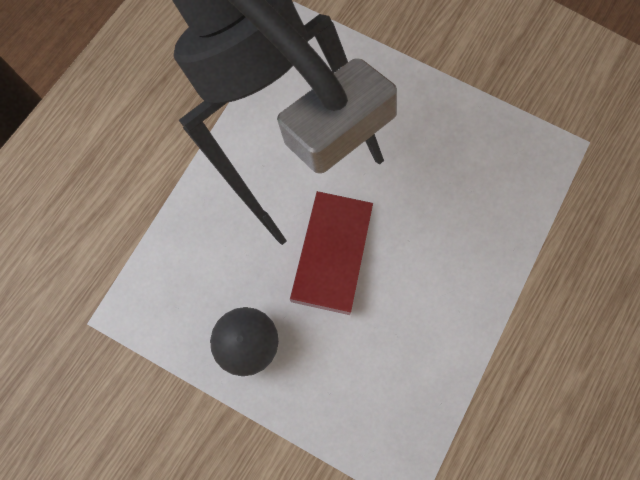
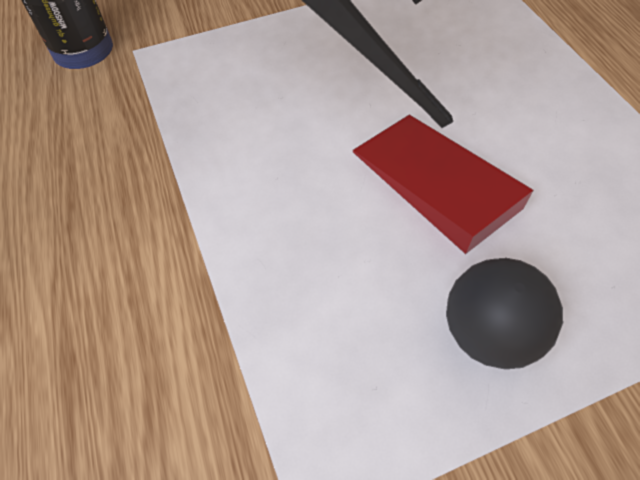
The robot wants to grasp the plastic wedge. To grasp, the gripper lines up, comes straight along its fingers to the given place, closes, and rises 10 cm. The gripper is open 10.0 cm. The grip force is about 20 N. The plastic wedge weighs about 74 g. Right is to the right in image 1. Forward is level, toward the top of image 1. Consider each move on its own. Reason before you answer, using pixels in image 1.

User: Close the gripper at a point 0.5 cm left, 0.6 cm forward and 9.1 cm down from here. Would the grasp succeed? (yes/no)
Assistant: Open fingertips: (286, 256) and (363, 192)
Their height above the table: 0.9 cm
Way in: clear.
The fingers overlap it by 0.4 cm from their tips.
They meet a corner or a slope.
That's too steep for friction to hold.
Answer: no

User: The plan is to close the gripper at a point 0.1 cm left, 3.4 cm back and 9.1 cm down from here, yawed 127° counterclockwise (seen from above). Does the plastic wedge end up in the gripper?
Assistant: Open fingertips: (279, 253) and (380, 275)
Their height above the table: 0.9 cm
Way in: clear.
The fingers overlap it by 1.1 cm from their tips.
Width at the pads: 5.7 cm
Once gripped, the pads press on it head-on.
Weight: about 74 g
Center of mass: (329, 264)
The pads can hold that.
Answer: Yes

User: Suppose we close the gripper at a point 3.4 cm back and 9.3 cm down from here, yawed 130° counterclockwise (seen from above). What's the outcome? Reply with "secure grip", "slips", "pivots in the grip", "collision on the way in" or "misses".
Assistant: Open fingertips: (279, 256) and (381, 272)
Their height above the table: 0.7 cm
Way in: clear.
The fingers overlap it by 1.4 cm from their tips.
Width at the pads: 5.8 cm
Once gripped, the pads press on it head-on.
Weight: about 74 g
Center of mass: (329, 264)
The pads can hold that.
Answer: secure grip

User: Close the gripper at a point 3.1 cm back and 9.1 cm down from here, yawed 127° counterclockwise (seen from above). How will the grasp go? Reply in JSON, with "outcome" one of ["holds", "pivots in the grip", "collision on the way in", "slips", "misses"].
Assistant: Open fingertips: (280, 250) and (381, 272)
Their height above the table: 0.9 cm
Way in: clear.
The fingers overlap it by 1.0 cm from their tips.
Width at the pads: 5.7 cm
Once gripped, the pads press on it head-on.
Weight: about 74 g
Center of mass: (329, 264)
The pads can hold that.
Answer: {"outcome": "holds"}

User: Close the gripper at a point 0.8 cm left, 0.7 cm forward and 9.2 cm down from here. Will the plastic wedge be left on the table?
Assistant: Open fingertips: (283, 256) and (360, 192)
Their height above the table: 0.8 cm
Way in: clear.
The fingers overlap it by 0.4 cm from their tips.
They meet a corner or a slope.
That's too steep for friction to hold.
Answer: Yes.

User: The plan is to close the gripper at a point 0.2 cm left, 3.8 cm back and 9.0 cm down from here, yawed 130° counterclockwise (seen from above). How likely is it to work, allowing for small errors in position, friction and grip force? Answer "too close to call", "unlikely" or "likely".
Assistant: Open fingertips: (276, 259) and (379, 276)
Their height above the table: 1.0 cm
Way in: clear.
The fingers overlap it by 1.1 cm from their tips.
Width at the pads: 5.8 cm
Once gripped, the pads press on it head-on.
Weight: about 74 g
Center of mass: (329, 264)
The pads can hold that.
Answer: likely
